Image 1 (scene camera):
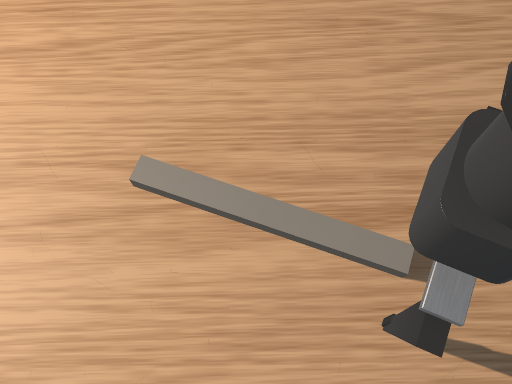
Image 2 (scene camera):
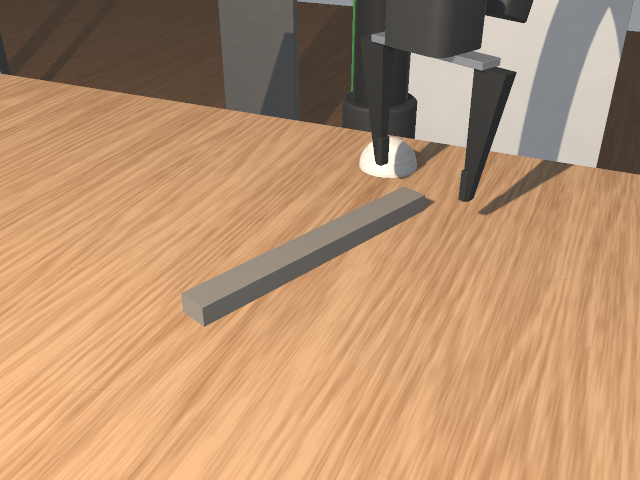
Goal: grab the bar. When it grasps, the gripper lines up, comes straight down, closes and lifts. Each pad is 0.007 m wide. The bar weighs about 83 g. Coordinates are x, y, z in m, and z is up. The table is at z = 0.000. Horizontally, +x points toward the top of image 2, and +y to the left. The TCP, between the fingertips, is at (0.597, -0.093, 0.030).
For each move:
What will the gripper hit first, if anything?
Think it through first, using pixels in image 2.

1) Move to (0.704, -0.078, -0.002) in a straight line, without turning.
Path of the gripper's tip: (421, 180) to (390, 164)
Height above the table: 0.030 m to -0.002 m
After 0.045 m, a finger hits the dome at (373, 155).
Answer: The dome
